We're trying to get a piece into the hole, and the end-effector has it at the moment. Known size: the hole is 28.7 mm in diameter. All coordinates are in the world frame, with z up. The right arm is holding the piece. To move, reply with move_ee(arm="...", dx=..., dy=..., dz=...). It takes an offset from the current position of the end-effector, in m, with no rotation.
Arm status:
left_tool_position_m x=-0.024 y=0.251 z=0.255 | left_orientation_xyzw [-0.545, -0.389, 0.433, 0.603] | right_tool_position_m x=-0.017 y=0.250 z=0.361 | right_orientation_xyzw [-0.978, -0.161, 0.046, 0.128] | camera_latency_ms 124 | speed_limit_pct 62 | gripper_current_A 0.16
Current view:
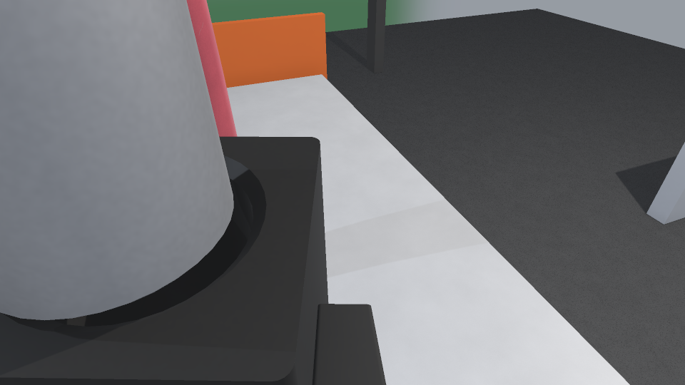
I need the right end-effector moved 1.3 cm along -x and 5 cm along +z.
move_ee(arm="right", dx=-0.013, dy=0.000, dz=0.050)
